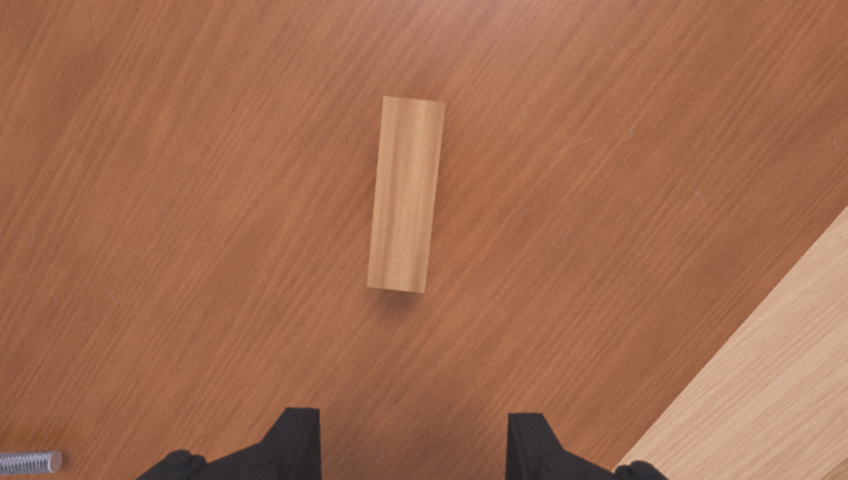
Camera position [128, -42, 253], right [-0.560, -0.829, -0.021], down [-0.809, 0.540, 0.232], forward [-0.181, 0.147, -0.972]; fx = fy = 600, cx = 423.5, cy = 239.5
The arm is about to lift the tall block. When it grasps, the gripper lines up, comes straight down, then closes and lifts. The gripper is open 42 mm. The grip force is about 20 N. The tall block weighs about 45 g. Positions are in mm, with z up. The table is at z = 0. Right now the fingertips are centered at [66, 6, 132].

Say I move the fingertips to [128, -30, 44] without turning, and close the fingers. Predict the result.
It's held firmly, and lifts cleanly.

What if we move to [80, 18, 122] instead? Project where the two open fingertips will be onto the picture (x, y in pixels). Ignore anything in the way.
[254, 405] and [427, 409]

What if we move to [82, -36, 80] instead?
[436, 240] and [578, 243]
